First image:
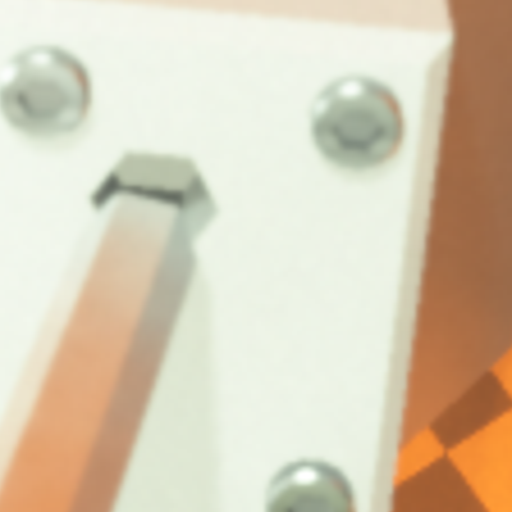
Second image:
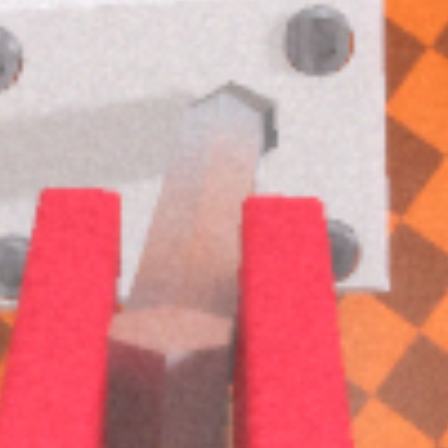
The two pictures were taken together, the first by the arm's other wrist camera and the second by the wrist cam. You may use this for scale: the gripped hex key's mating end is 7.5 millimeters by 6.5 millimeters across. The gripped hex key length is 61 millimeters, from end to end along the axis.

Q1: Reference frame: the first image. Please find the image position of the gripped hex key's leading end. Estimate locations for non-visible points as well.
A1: (141,239)
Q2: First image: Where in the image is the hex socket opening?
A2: (154,204)
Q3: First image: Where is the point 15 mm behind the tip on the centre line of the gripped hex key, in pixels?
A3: (90,374)
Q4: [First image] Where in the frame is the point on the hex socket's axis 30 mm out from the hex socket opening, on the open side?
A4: (139,479)
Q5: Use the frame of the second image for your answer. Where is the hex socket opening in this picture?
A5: (233,126)
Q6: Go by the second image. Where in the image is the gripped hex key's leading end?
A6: (222,133)
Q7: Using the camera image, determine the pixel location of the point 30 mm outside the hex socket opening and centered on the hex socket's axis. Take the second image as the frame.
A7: (237,294)
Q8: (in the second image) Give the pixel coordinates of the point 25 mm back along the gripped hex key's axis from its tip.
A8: (204,221)
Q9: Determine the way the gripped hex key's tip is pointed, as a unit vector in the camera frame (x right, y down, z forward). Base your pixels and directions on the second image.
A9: [0.07, -0.27, 0.96]
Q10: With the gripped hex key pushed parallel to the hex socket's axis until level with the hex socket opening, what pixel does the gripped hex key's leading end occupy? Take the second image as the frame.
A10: (222,119)
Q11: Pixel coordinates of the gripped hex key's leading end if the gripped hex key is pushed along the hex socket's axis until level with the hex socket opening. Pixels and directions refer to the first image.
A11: (142,216)
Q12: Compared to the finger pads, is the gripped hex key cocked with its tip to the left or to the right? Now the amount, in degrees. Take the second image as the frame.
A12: 4 deg right
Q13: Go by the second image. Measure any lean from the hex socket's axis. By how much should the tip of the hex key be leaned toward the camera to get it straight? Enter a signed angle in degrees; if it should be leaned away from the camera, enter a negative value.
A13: 9°
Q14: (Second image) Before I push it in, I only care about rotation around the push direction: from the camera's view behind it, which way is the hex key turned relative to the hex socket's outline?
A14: Clockwise
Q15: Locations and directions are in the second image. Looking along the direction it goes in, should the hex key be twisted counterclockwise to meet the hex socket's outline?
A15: Yes.
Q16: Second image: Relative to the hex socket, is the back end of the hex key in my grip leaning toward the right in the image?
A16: No
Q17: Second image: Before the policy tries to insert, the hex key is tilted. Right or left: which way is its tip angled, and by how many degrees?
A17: Right, 3 degrees
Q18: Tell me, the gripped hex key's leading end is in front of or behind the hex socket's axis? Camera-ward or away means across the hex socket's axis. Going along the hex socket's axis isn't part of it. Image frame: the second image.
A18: in front
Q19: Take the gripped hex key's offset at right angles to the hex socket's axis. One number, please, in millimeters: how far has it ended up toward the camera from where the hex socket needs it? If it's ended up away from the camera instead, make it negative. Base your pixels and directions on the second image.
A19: +0.6 mm
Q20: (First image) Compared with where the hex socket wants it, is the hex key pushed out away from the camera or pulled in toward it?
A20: Pushed out
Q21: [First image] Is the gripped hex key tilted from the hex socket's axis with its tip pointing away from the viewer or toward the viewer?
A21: toward
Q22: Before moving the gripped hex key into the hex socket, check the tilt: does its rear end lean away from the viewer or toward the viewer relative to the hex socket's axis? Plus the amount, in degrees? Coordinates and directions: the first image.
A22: 2 deg away
